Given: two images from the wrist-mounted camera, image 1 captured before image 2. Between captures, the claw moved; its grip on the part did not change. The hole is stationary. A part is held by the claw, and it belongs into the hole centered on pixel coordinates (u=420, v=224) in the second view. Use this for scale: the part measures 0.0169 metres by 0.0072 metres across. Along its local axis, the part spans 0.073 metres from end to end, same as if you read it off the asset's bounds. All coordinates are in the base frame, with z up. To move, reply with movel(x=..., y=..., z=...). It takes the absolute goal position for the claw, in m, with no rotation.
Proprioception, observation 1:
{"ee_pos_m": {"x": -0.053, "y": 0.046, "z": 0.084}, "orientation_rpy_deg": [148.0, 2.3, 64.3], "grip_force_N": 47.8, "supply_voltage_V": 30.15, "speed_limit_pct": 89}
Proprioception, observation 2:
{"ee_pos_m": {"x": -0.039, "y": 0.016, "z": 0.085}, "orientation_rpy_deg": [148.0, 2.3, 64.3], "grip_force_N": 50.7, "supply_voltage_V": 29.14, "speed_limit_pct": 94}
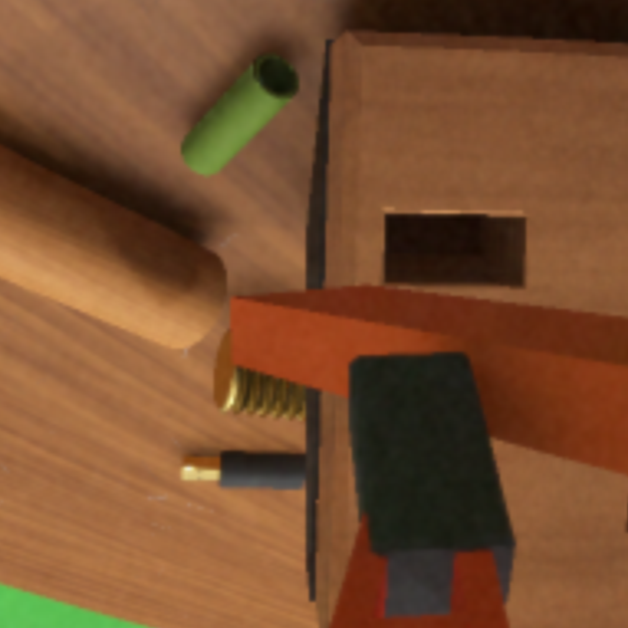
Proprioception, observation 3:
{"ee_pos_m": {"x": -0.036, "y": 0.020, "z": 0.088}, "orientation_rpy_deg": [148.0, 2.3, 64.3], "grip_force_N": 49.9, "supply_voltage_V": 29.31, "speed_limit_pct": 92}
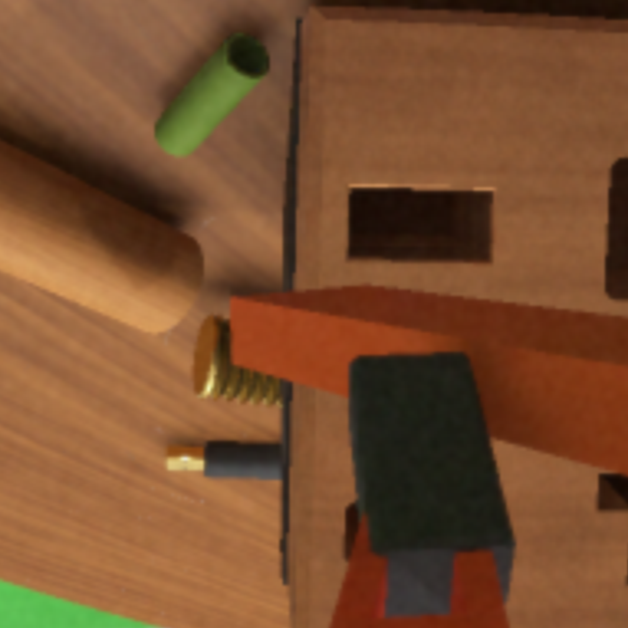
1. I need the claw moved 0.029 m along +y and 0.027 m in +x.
movel(x=-0.009, y=0.049, z=0.088)
